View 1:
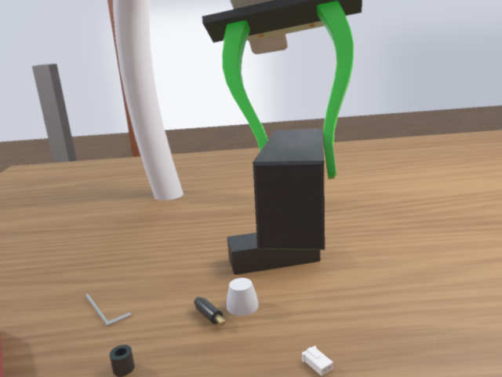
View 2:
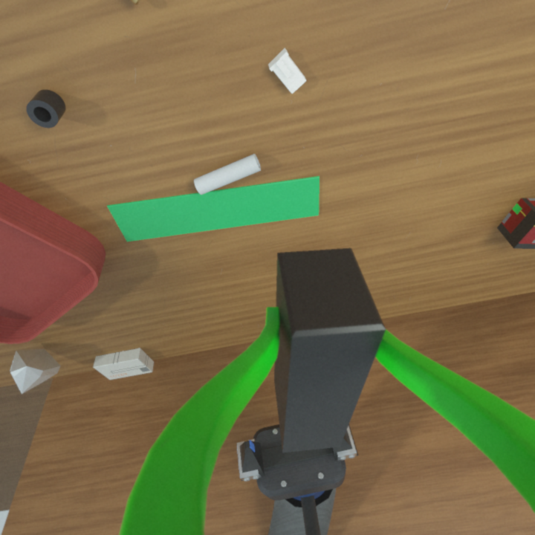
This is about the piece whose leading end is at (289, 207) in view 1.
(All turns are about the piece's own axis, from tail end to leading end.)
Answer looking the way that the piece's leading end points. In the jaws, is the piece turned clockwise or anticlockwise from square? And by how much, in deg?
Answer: anticlockwise, 7°
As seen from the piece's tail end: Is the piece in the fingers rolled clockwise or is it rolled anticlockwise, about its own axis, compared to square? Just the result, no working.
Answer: anticlockwise
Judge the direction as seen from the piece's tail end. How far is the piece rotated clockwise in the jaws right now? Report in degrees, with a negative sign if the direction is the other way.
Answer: -7
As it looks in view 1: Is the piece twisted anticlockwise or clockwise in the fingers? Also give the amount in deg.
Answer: clockwise, 7°
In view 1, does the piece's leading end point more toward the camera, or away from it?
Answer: toward
